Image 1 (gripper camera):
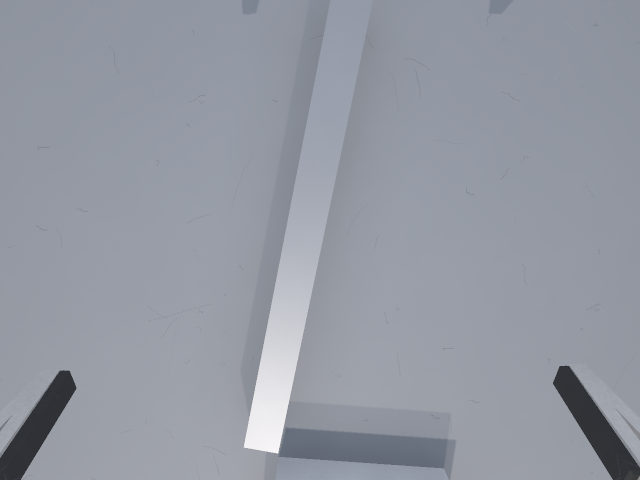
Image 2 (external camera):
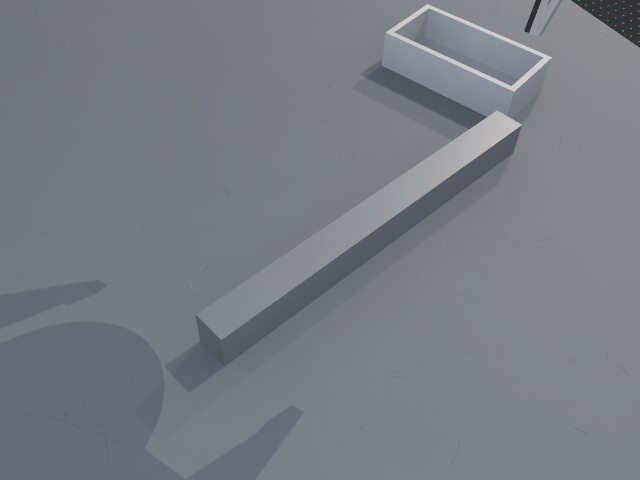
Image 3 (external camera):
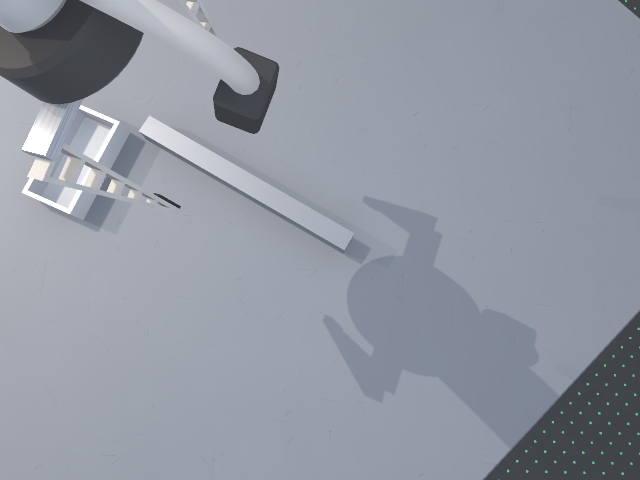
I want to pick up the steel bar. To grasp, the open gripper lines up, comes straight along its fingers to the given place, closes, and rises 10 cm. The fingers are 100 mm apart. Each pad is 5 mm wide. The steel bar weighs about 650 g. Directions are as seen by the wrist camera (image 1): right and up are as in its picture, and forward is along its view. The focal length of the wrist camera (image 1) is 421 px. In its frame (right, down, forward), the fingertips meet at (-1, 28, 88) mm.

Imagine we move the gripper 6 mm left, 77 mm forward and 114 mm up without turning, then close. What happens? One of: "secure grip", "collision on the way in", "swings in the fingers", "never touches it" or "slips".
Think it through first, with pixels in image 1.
Open fingertips: (173, 20) and (429, 20)
Their height above the table: 39 mm
Way in: clear.
Between the pads: nothing. They close 18 mm short of it.
Answer: never touches it

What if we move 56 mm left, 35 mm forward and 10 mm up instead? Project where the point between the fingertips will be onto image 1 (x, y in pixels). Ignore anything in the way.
(124, 301)

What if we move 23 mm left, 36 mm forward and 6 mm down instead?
(239, 355)
